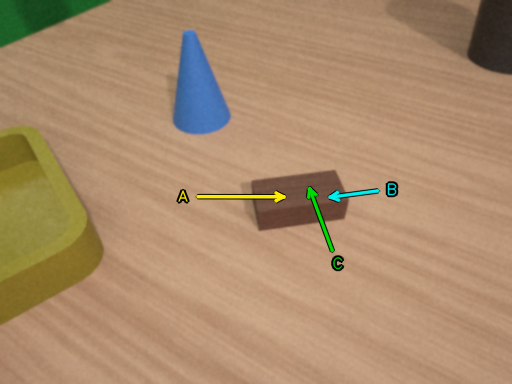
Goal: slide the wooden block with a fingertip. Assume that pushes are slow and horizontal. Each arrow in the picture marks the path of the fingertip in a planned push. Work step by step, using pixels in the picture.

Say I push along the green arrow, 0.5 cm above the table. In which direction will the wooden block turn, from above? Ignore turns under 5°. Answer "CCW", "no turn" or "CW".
Center of mass: (298, 199)
Path: (332, 250) to (309, 188)
Looking along the push, its line passes 0.9 cm right of the center of mass.
Pushing on the right turns it counterclockwise.
Answer: CCW
